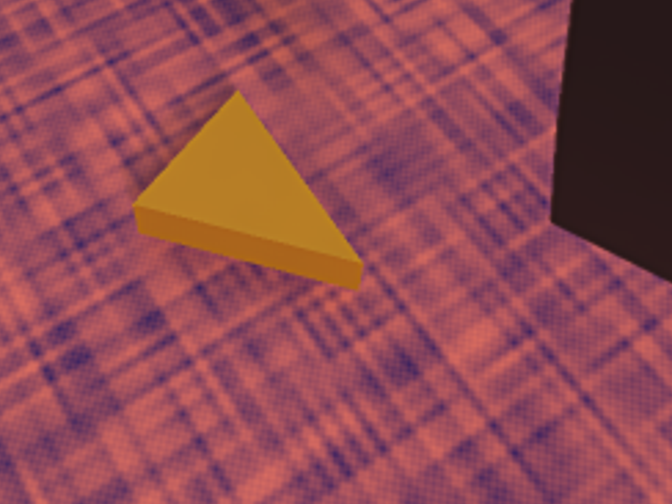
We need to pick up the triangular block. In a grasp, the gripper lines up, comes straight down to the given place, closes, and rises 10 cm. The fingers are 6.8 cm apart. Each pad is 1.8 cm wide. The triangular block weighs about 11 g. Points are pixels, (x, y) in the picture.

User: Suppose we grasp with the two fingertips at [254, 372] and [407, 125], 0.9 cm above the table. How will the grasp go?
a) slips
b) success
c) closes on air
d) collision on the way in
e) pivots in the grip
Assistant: b
